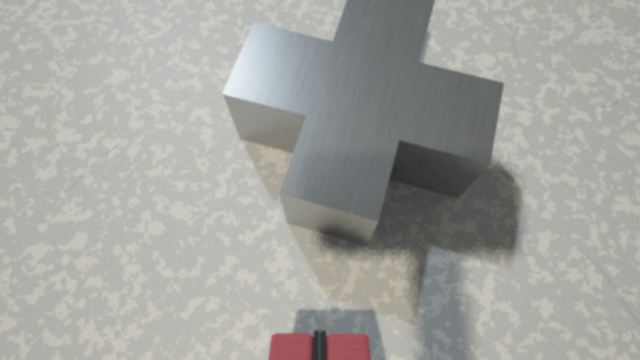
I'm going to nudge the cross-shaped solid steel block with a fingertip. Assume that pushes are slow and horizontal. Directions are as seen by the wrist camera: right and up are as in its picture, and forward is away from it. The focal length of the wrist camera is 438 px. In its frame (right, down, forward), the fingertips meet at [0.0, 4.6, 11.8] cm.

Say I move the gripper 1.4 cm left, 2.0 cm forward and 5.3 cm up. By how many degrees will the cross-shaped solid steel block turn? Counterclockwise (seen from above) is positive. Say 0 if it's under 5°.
-17
